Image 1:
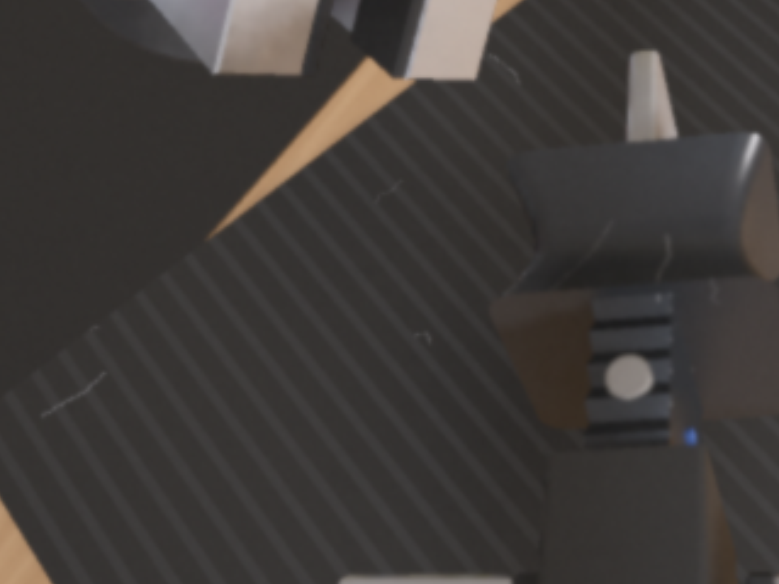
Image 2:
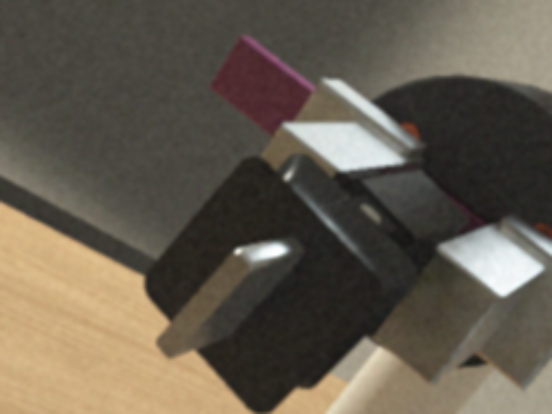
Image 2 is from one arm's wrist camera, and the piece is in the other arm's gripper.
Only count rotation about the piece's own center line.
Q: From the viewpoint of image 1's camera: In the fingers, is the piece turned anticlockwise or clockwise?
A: anticlockwise
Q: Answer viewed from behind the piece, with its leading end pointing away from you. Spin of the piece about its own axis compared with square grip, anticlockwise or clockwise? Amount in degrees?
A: anticlockwise, 7.9°
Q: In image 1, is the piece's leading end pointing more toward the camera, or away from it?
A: away
